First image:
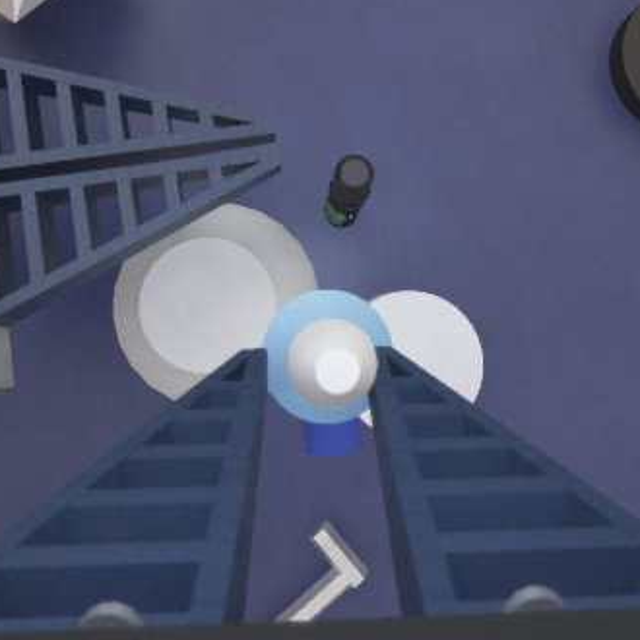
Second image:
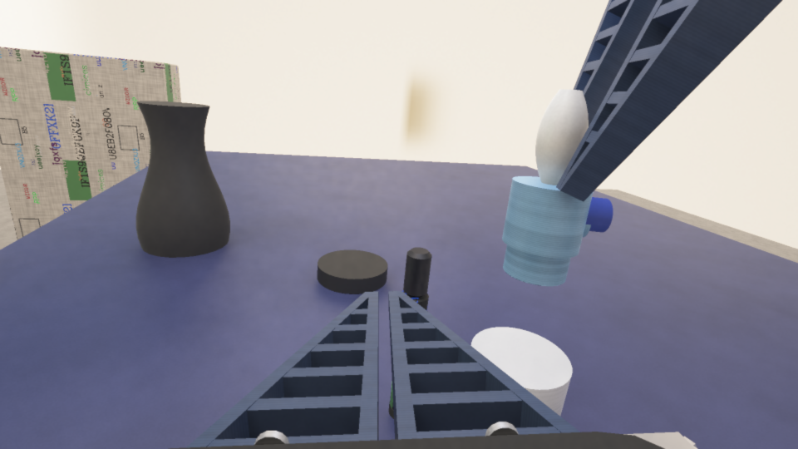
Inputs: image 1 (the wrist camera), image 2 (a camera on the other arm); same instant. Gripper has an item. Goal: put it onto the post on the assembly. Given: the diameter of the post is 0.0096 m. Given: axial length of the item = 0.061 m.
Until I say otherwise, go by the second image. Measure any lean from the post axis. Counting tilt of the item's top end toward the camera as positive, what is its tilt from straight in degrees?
-2°

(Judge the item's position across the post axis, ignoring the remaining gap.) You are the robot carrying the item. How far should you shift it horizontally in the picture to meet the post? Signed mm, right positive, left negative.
-41.4 mm

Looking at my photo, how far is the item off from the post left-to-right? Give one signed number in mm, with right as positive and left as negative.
+41.4 mm

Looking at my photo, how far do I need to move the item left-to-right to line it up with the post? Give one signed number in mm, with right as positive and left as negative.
-41.4 mm

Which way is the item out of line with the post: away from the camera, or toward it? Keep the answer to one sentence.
It is out of line toward the camera.

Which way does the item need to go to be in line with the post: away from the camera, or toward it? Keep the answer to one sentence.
It needs to go away from the camera.
